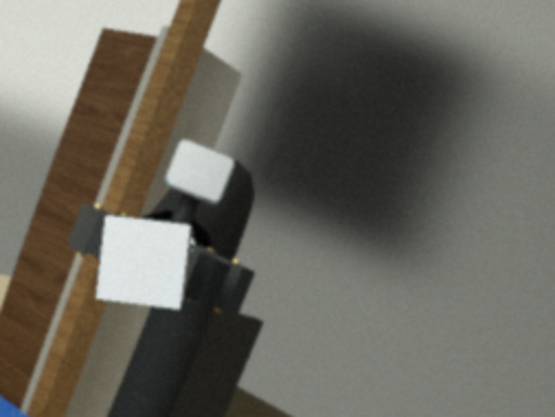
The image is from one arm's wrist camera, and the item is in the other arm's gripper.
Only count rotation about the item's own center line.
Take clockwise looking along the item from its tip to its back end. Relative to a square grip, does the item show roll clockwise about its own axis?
no
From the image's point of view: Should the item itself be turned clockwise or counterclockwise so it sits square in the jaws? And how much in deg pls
clockwise, 14.8 degrees
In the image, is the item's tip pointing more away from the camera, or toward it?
toward
